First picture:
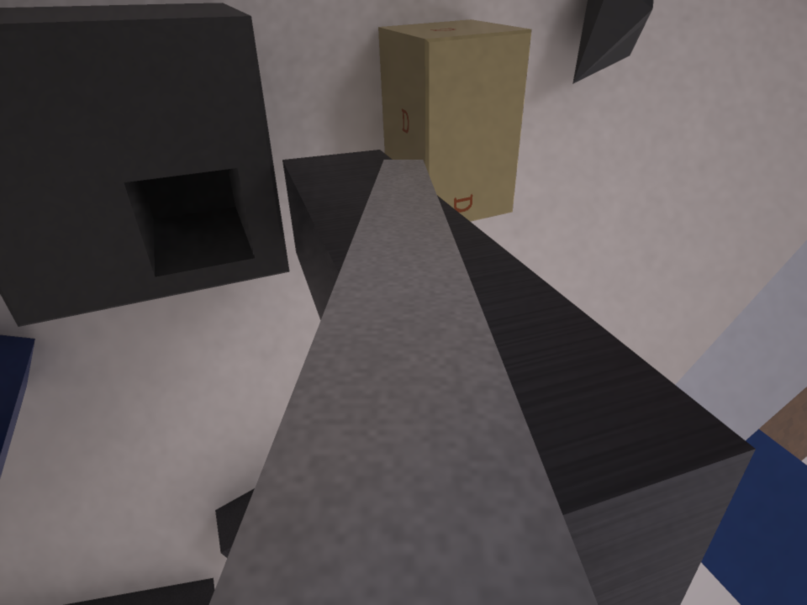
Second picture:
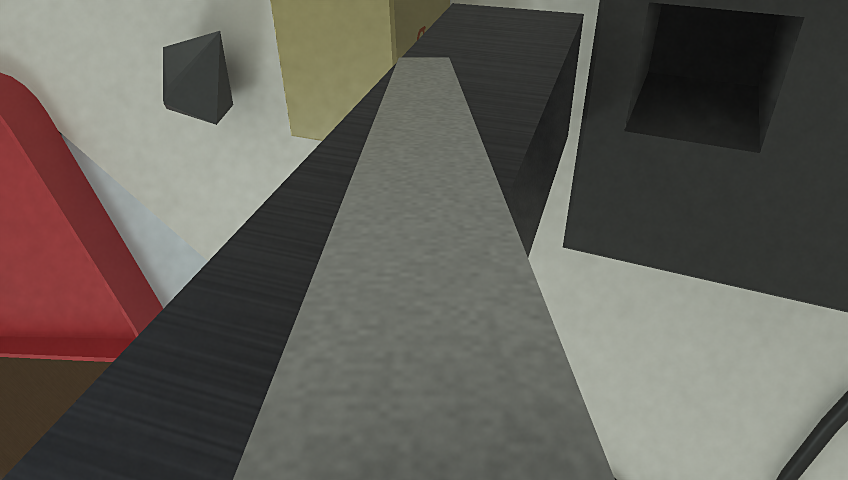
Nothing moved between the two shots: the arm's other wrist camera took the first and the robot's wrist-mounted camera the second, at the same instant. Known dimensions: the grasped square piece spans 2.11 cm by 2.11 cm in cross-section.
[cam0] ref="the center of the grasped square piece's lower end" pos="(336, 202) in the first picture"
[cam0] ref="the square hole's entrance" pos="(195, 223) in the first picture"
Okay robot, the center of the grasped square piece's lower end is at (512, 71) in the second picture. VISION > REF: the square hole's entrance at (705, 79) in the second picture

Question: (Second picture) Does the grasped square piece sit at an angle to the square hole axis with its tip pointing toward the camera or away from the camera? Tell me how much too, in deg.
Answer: toward, 2°
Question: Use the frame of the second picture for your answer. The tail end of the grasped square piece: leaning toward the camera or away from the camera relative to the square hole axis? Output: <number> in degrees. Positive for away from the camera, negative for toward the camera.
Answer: 2
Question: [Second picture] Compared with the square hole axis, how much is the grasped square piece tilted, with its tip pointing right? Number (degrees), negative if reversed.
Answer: -5
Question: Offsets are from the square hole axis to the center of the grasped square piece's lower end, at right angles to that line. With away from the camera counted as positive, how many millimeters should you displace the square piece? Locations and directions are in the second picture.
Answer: -11.4 mm
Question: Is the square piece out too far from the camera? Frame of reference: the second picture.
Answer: Yes
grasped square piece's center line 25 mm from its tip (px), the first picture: (365, 244)
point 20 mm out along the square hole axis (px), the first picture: (203, 267)
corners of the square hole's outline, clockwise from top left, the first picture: (123, 182), (237, 167), (254, 258), (154, 277)
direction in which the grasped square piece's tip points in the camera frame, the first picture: [-0.32, -0.48, 0.82]
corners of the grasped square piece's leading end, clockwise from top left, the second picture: (452, 3), (584, 13), (568, 136), (452, 120)
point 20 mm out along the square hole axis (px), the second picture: (697, 128)
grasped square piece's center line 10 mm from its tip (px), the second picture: (498, 96)
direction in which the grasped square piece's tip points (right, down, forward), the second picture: [0.32, -0.58, 0.75]
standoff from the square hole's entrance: 4.2 mm
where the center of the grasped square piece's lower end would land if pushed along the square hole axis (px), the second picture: (519, 64)
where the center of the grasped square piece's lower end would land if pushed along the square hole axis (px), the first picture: (331, 195)
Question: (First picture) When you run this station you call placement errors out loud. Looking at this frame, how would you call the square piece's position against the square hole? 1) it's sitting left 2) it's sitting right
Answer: 2
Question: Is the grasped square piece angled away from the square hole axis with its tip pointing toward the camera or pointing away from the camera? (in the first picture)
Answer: away
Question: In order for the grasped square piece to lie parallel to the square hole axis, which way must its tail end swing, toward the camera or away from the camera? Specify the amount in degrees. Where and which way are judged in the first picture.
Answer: away, 5°
